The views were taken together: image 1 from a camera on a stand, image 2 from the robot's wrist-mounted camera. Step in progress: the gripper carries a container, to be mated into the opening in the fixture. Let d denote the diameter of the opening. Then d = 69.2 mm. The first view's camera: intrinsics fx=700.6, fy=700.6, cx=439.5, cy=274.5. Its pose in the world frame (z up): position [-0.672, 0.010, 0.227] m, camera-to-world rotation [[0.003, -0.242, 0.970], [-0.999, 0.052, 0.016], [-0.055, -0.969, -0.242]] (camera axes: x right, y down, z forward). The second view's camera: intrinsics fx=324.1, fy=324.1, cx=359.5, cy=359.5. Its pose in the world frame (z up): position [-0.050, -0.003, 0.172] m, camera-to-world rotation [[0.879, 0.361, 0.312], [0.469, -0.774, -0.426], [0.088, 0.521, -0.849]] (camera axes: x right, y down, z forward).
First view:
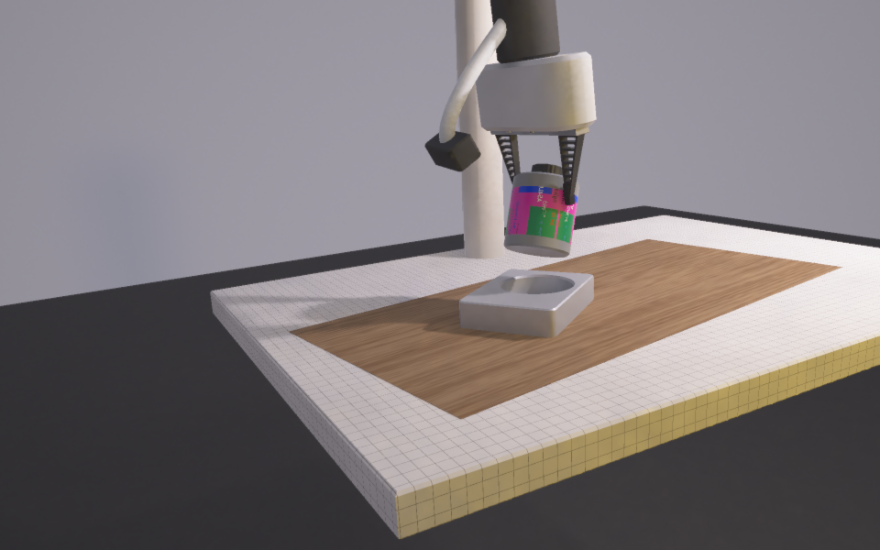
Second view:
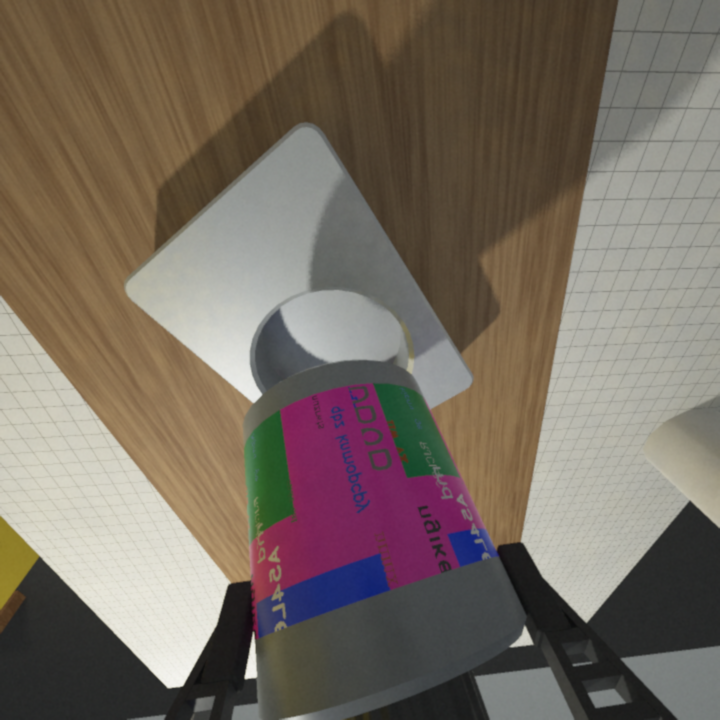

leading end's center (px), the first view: [536, 251]
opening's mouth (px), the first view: [536, 283]
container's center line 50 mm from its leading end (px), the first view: [543, 201]
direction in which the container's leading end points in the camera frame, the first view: [-0.16, 0.98, -0.08]
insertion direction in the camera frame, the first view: [0.05, 0.97, 0.24]
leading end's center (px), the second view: [334, 412]
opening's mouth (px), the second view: [333, 366]
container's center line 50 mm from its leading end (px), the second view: [374, 569]
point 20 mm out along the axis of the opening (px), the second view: [334, 393]
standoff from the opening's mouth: 31.8 mm
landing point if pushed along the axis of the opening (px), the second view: [333, 366]
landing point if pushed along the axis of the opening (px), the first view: [536, 283]

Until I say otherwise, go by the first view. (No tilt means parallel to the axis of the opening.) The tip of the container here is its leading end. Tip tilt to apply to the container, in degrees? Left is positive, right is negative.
-9°

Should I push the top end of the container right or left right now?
Left

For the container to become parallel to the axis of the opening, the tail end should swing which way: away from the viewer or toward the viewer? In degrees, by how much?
toward, 20°

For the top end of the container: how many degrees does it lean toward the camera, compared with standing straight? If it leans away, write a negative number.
-20°

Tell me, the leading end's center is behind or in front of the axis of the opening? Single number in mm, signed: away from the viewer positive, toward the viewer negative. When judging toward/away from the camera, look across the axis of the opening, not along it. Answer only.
-0.2

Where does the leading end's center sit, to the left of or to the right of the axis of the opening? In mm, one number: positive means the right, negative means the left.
+0.2
